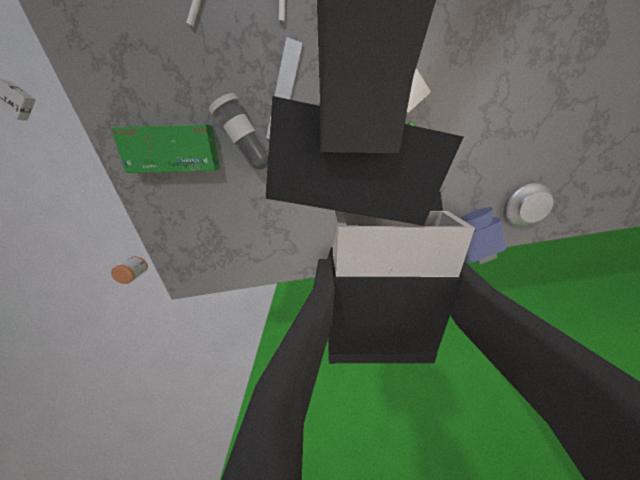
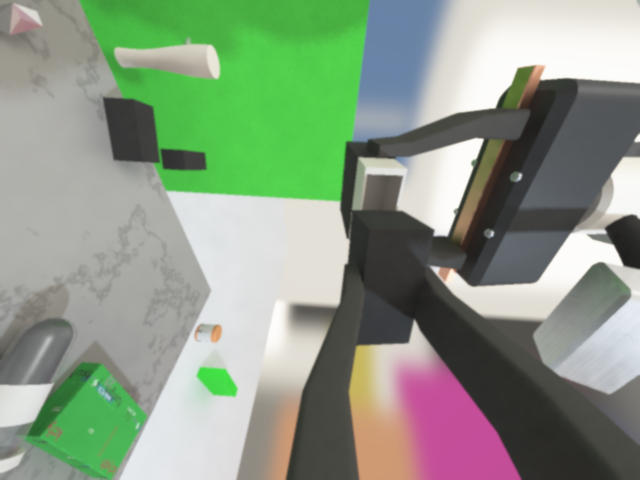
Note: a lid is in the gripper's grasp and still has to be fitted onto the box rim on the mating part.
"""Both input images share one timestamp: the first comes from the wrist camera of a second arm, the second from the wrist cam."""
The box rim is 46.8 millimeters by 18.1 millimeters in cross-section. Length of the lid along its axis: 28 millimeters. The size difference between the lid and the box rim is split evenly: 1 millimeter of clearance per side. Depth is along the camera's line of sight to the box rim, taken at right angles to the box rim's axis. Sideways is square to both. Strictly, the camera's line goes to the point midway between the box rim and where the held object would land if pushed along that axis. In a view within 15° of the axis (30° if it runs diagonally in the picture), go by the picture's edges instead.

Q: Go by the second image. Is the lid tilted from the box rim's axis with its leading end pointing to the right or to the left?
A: left

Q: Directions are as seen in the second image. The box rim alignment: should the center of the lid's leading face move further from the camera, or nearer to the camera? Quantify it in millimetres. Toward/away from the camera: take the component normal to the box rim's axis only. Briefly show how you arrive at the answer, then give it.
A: The second image: leading end at (370, 261), box rim at (377, 217)
The first image: leading end at (343, 200), box rim at (398, 218)
Let g be the gap along the axis, d the offset away from the second image's camera, and s the offset to the right in the second image
s ≈ -10.9 mm
In the second image it looks 17.8 mm out along the axis: 0.49 g + 0.87 d + 0.09 s = 17.8
In the first image it looks 3.9 mm out along the axis: 0.95 g - 0.24 d - 0.21 s = 3.9
Solving: g = 6.3 mm, d = 18.1 mm
Answer: 18.1 mm nearer

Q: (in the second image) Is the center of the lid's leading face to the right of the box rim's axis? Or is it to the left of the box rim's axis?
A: left

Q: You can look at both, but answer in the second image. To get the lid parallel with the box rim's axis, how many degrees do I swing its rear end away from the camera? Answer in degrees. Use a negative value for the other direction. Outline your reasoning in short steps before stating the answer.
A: Leading end at (370, 261)
20 mm back along its center line: (384, 282)
If it were straight, that would be at (380, 288)
The difference has a component of 4.0 px nearer to the camera
At about 1.75 px/mm, that's 4.0 / 1.75 = 2.3 mm
Its rear end leans asin(2.3 / 20) = 7° that way, so its leading end points further from the camera
Answer: 7
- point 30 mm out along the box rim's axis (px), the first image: (413, 129)
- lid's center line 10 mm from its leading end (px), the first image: (350, 173)
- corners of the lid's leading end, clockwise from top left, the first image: (277, 178), (401, 201), (423, 226), (265, 199)
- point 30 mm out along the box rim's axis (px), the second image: (395, 253)
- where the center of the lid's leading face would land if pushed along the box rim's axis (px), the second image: (368, 254)
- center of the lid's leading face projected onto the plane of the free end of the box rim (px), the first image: (342, 216)

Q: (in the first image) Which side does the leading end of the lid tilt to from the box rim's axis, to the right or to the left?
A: left

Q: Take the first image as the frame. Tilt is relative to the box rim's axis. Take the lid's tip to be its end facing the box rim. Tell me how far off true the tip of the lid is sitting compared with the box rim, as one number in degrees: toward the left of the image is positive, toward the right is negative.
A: 10°

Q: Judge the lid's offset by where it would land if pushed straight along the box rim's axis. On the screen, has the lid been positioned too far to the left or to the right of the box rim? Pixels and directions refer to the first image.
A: It has been positioned too far to the left.

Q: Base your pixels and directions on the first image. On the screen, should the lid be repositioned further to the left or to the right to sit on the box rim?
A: It should be repositioned further to the right.
